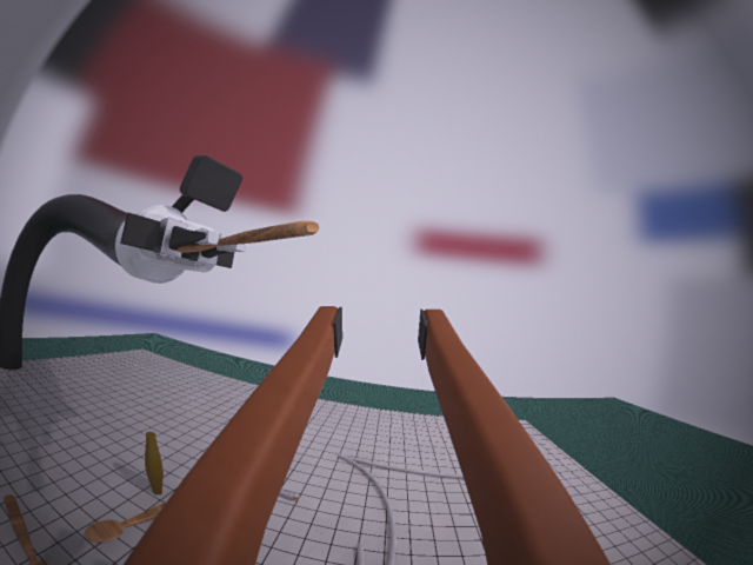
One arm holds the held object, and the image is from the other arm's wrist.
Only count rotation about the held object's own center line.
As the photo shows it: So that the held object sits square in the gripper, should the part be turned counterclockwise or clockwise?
Clockwise
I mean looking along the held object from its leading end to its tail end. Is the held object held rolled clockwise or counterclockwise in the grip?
Counterclockwise
